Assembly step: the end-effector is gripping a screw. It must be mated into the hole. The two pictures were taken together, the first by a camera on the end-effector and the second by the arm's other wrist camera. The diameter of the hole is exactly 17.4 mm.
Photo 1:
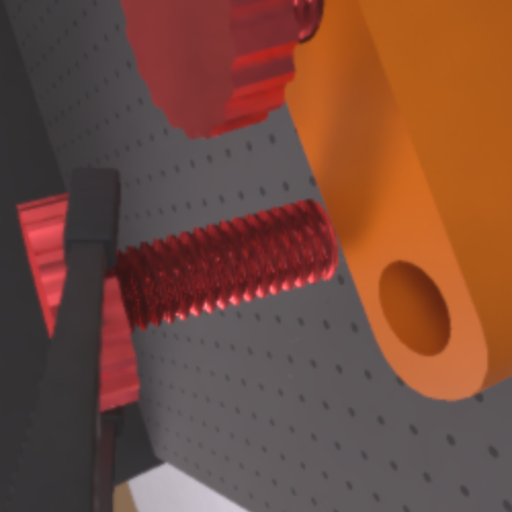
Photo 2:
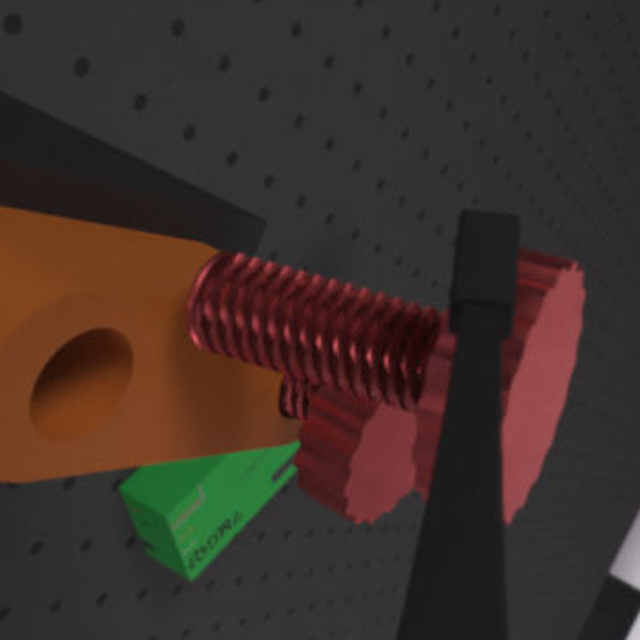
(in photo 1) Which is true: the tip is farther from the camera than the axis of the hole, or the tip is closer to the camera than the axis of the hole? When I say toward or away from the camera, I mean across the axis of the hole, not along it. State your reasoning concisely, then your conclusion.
Photo 1: tip at (320, 238), hole at (412, 308)
Photo 2: tip at (214, 299), hole at (84, 385)
Let g be the gap along the axis, d the offset away from photo 1's camera, and s the offset downward in photo 1
s ≈ -17.9 mm
In photo 1 it looks 9.4 mm out along the axis: 0.81 g + 0.58 d + 0.04 s = 9.4
In photo 2 it looks -20.4 mm across the axis (down is positive): -0.89 d + 0.45 s = -20.4
Solving: g = 2.6 mm, d = 13.9 mm
Answer: Farther

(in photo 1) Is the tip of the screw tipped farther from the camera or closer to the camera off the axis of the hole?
Closer
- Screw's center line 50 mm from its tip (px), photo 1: (59, 308)
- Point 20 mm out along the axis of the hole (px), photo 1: (317, 351)
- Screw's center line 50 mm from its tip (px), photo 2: (525, 390)
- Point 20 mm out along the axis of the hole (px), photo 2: (195, 450)
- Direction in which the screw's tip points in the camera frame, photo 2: [-0.94, -0.27, 0.20]
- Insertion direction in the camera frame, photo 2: [-0.86, -0.43, 0.27]
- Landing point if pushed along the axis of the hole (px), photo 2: (200, 292)
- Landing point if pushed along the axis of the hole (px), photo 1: (331, 233)
